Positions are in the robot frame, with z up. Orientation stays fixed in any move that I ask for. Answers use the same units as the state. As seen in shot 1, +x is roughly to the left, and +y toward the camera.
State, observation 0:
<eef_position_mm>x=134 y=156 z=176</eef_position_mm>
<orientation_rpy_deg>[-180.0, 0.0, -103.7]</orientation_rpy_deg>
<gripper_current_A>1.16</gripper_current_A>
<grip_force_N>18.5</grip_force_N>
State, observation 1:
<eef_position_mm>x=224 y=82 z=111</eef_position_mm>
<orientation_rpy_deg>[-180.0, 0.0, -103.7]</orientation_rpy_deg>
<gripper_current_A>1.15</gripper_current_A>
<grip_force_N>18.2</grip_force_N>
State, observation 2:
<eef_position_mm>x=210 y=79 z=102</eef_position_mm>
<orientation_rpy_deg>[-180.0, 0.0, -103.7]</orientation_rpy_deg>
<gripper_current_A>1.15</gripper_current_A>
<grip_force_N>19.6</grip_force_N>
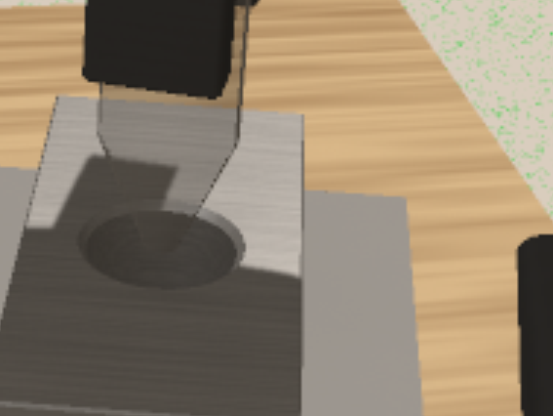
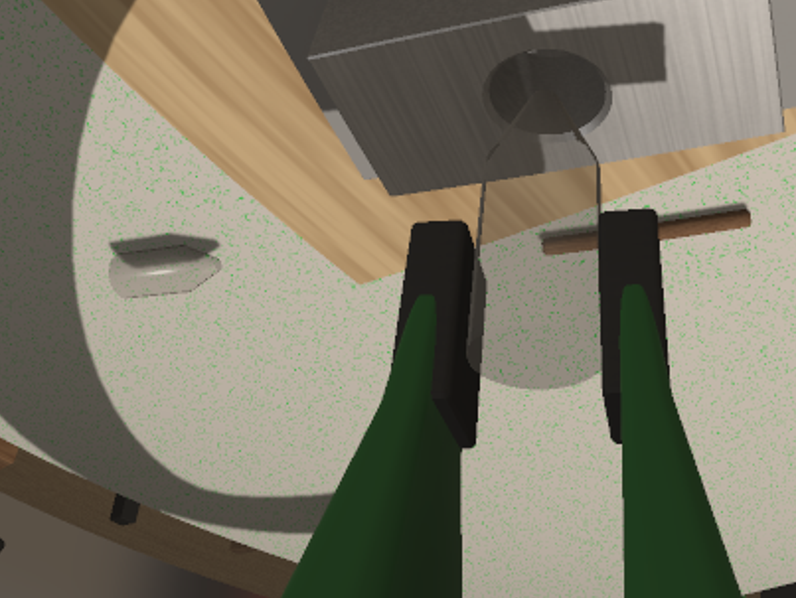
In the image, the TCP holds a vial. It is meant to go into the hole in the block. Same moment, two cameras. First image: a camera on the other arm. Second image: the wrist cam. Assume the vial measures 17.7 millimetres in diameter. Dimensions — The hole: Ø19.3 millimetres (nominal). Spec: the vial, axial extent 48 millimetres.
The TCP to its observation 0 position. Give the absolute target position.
x=134 y=156 z=176

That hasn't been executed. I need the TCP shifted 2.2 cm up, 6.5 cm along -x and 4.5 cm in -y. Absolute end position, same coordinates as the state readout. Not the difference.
x=145 y=34 z=124

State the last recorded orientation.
[-180.0, 0.0, -103.7]
